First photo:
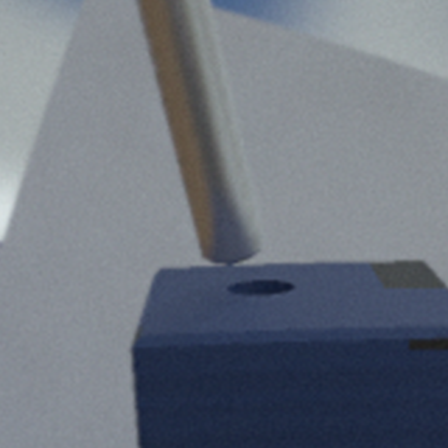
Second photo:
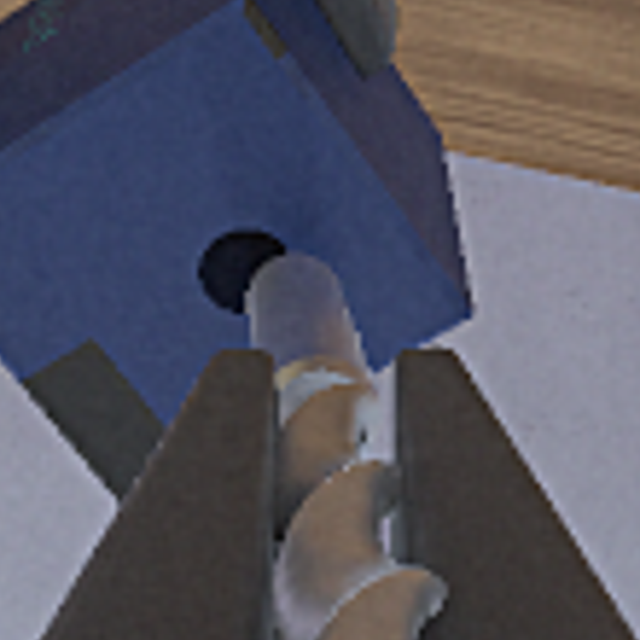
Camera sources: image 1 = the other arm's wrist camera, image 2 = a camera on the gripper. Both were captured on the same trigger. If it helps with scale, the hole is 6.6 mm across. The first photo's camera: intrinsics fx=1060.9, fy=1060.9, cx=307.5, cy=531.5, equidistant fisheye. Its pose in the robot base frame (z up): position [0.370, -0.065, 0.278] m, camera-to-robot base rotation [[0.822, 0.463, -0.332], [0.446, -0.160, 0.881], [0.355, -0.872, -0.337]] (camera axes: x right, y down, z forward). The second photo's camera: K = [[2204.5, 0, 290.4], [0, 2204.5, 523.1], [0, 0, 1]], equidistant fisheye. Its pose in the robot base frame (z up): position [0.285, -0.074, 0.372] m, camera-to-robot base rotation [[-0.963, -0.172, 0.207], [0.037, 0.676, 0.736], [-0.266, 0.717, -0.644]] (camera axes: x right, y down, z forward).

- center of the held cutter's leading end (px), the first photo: [234, 252]
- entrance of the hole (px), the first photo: [261, 287]
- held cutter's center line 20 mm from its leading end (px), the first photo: [187, 60]
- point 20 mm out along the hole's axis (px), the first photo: [256, 80]
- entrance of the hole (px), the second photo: [246, 272]
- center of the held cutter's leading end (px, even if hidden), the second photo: [294, 298]
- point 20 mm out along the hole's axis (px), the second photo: [244, 417]
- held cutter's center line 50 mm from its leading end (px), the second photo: [333, 477]
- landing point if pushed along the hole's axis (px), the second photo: [294, 278]
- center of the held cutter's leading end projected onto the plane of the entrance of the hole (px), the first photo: [235, 283]

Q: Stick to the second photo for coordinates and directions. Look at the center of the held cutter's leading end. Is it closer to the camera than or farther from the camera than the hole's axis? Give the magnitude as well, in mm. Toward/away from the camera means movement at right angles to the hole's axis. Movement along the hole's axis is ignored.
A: farther, 0.5 mm

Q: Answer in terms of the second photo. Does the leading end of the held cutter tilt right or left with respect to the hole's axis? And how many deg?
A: left, 1 deg

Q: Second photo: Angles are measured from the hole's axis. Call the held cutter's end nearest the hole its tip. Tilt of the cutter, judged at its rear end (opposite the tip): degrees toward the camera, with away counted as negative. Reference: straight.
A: 18°

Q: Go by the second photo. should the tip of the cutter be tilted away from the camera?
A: no

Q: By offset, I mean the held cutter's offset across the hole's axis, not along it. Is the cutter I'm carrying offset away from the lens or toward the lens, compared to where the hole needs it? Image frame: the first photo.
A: It's offset away from the lens.

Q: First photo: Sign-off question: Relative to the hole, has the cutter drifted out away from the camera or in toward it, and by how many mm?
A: Out away from the camera, 2.2 mm

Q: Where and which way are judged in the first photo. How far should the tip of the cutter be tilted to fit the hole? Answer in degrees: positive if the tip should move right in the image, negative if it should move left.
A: -11°

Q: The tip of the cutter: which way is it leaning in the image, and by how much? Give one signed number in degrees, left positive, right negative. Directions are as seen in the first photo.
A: -11°
